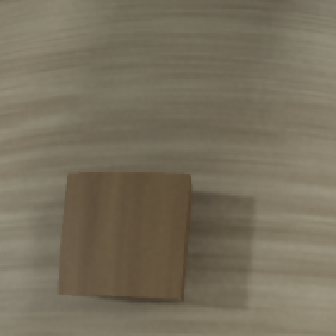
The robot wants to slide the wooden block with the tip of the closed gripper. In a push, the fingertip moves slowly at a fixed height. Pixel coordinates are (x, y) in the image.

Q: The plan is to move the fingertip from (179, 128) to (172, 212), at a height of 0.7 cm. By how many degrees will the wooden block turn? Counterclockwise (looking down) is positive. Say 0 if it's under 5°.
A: -21
